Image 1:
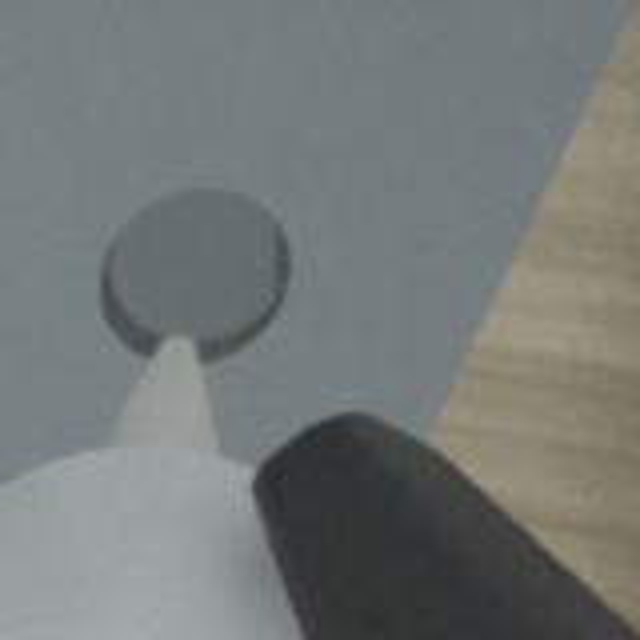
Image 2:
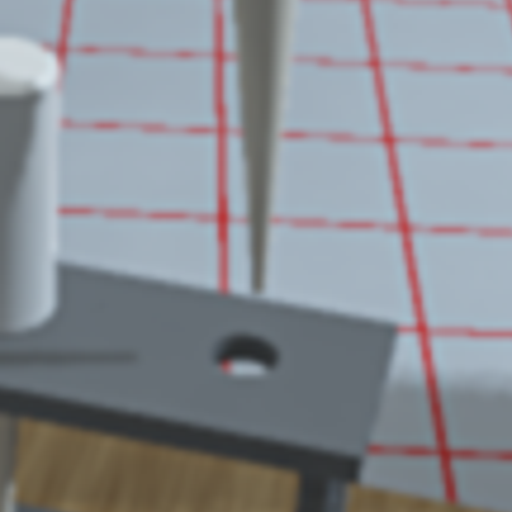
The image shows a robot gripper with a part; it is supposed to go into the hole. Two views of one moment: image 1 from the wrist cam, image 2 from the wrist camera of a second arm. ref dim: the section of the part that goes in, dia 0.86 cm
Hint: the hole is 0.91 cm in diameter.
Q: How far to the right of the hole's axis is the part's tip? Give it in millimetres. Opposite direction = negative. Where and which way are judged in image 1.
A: 0.6
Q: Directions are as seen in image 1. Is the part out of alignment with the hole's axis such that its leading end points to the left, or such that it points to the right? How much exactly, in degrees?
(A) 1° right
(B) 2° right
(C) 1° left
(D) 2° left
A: D
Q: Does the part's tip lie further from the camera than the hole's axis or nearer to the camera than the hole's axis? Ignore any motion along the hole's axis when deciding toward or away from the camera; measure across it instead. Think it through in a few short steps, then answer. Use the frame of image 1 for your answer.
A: Image 1: leading end at (176, 353), hole at (193, 278)
Image 2: leading end at (259, 291), hole at (244, 354)
Let g be the gap along the axis, d the offset away from image 1's camera, and s the offset to the right in image 1
s ≈ 0.6 mm
In image 1 it looks 3.5 mm out along the axis: 0.26 g + 0.96 d - 0.01 s = 3.5
In image 2 it looks 8.1 mm out along the axis: 0.82 g - 0.09 d + 0.57 s = 8.1
Solving: g = 9.6 mm, d = 1.1 mm
Answer: Further
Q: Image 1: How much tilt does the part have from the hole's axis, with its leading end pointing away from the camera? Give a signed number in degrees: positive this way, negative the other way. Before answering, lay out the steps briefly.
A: Leading end at (176, 353)
30 mm back along its center line: (144, 523)
If it were straight, that would be at (91, 570)
The difference has a component of 58.1 px nearer to the camera
At about 24.64 px/mm, that's 58.1 / 24.64 = 2.4 mm
Its tail end leans asin(2.4 / 30) = 5° that way, so its leading end points further from the camera
Answer: 5
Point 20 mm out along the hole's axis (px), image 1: (145, 395)
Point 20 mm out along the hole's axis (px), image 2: (257, 222)
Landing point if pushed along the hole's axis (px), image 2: (252, 353)
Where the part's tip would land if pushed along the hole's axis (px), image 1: (197, 299)
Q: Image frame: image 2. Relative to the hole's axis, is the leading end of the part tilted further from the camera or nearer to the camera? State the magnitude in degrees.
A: Nearer, 3°
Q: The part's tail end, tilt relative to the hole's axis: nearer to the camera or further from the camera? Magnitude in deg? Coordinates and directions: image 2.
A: Further, 3°
